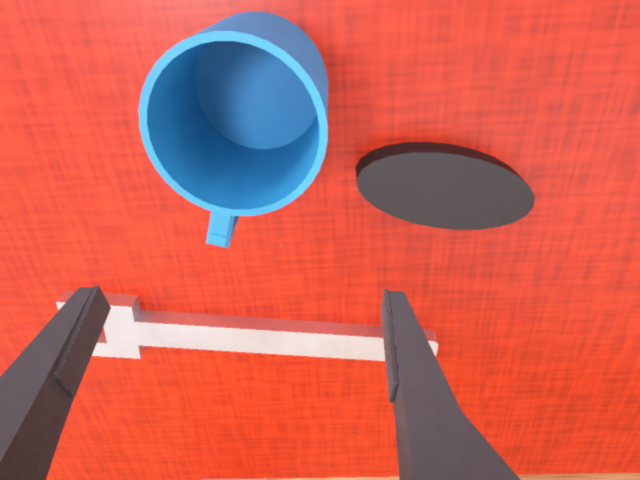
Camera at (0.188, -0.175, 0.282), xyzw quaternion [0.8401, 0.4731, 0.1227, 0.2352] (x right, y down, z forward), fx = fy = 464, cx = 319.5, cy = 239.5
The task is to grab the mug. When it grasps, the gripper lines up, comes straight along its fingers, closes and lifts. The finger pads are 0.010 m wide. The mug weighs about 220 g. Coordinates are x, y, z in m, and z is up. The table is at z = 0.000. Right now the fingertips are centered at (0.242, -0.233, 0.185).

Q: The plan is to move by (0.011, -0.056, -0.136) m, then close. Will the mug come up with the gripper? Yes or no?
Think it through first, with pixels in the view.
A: Open fingertips: (148, 201) and (278, 203)
Their height above the table: 0.050 m
Way in: clear.
The fingers overlap it by 0.028 m from their tips.
Width at the pads: 0.015 m
Once gripped, the pads press on it head-on.
Weight: about 220 g
Center of mass: (248, 114)
The pads can hold that.
Answer: Yes

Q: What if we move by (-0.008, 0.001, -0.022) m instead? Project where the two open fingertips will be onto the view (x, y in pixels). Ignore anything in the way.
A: (119, 230) and (364, 233)

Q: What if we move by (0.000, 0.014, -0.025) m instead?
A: (173, 226) and (415, 229)

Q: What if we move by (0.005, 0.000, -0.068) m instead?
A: (186, 199) and (371, 201)

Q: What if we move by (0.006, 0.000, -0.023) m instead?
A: (150, 263) and (383, 266)

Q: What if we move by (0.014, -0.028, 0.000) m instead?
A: (71, 367) and (319, 371)

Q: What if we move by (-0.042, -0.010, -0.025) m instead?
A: (8, 152) and (270, 154)

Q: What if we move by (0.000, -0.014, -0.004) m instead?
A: (76, 307) and (337, 310)
